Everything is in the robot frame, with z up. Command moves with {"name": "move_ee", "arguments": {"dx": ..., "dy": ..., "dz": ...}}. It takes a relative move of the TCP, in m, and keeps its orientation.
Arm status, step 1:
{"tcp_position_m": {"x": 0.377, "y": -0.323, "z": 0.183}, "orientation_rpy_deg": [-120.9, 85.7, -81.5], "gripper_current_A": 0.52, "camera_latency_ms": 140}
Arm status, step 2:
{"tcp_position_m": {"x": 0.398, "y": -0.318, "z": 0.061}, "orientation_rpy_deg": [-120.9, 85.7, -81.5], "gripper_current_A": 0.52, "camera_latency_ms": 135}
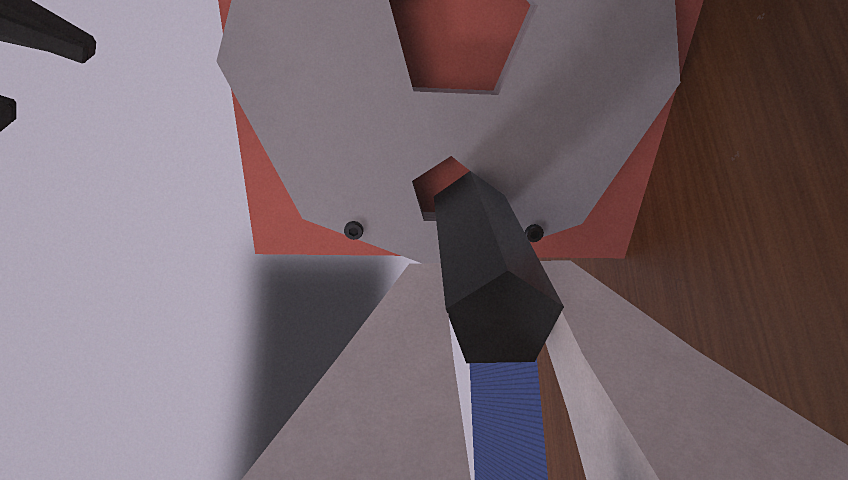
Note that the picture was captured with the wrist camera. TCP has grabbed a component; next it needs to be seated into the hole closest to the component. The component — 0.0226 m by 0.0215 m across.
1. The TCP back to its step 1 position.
{"name": "move_ee", "arguments": {"dx": -0.021, "dy": -0.005, "dz": 0.122}}
